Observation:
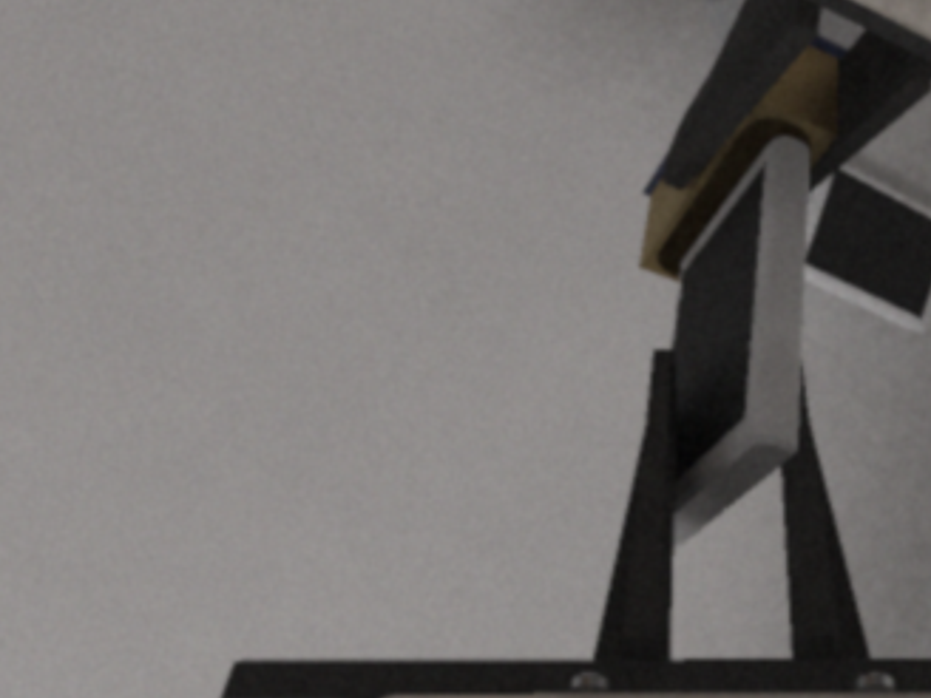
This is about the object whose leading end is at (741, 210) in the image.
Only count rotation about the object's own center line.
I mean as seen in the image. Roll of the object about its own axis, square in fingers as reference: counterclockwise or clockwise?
Clockwise
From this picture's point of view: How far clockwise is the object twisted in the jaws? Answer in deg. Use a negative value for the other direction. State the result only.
28
